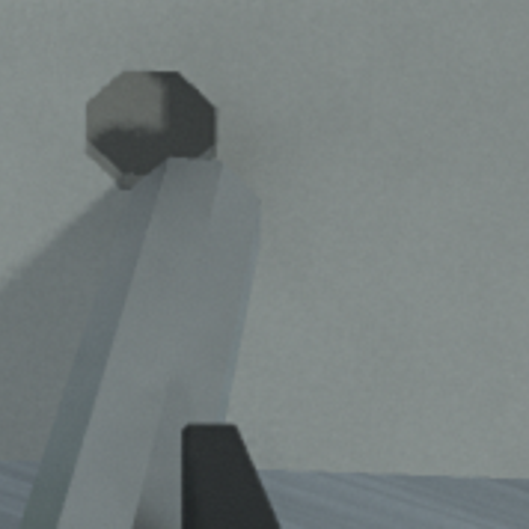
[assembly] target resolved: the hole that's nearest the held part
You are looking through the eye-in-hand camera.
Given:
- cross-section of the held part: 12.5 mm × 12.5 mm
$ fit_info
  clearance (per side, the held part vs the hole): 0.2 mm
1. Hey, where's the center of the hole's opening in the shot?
(150, 131)
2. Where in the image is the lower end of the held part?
(195, 218)
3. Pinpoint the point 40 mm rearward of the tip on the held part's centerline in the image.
(128, 472)
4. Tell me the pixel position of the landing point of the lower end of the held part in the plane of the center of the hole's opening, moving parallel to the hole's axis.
(195, 184)
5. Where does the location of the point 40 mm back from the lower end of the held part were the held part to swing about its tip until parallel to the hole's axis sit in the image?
(194, 493)
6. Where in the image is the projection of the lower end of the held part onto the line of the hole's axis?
(148, 163)
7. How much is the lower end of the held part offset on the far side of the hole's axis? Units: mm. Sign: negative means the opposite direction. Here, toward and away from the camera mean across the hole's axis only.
5.7
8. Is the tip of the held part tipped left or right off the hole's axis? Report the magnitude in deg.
right, 7°
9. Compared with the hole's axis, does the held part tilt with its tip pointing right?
yes
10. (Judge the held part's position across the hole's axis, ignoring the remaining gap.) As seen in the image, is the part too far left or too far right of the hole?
Too far right
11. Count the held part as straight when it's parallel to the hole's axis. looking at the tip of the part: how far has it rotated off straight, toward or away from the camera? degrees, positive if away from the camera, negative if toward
+2°
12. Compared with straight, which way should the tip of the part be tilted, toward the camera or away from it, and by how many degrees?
Toward the camera, 2°
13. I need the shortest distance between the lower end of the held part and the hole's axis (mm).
7.3 mm
